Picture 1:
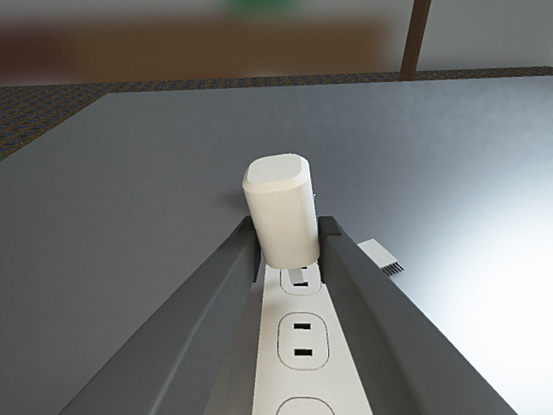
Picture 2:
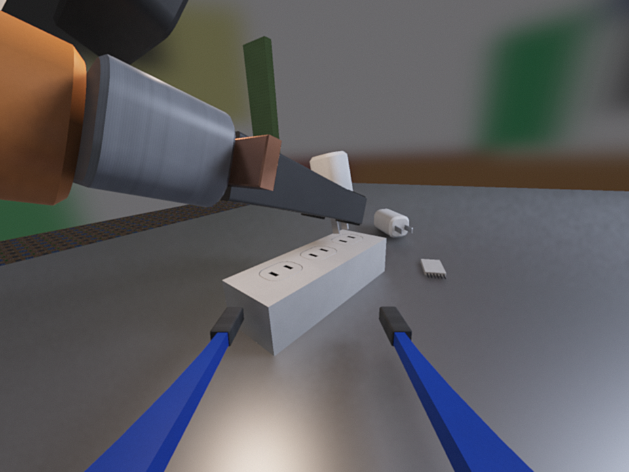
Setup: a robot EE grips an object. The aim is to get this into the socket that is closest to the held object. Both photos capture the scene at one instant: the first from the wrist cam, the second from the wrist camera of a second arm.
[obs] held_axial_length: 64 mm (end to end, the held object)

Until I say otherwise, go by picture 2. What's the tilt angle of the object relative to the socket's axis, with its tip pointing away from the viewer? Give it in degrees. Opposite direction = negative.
-3
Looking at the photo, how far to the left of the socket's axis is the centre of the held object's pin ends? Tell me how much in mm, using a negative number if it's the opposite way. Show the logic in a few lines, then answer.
Tip at (341, 231), socket at (347, 239)
Gap along the axis ≈ 8.0 mm
Pushed straight in, it lands at (341, 240)
Its miss has a component of 5.9 px to the left
Scale that way ≈ 1.16 px/mm
Offset = 5.9 / 1.16 = 5.1 mm
Answer: +5.1
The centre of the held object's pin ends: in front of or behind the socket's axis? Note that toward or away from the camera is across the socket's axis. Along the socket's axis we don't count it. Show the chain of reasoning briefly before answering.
Picture 2: tip at (341, 231), socket at (347, 239)
Picture 1: tip at (297, 273), socket at (300, 275)
Let g be the gap along the axis, d the offset away from picture 2's camera, and s the offset to the right in picture 2
s ≈ -5.1 mm
In picture 2 it looks 6.3 mm out along the axis: 0.94 g + 0.33 d = 6.3
In picture 1 it looks -1.7 mm across the axis (right is positive): -0.62 d + 0.78 s = -1.7
Solving: g = 8.0 mm, d = -3.7 mm
Answer: in front
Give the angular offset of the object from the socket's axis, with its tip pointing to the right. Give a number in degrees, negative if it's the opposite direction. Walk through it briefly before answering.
Tip at (341, 231)
50 mm back along its center line: (330, 172)
If it were straight, that would be at (340, 171)
The difference has a component of 10.1 px to the left
At about 1.26 px/mm, that's 10.1 / 1.26 = 8.0 mm
Its top leans asin(8.0 / 50) = 9° that way, so its tip points to the right
Answer: +9
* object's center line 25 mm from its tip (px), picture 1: (289, 238)
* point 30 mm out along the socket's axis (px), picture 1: (301, 233)
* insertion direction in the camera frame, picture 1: [0.02, 0.83, 0.56]
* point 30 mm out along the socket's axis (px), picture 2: (347, 205)
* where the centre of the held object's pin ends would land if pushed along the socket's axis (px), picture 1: (296, 283)
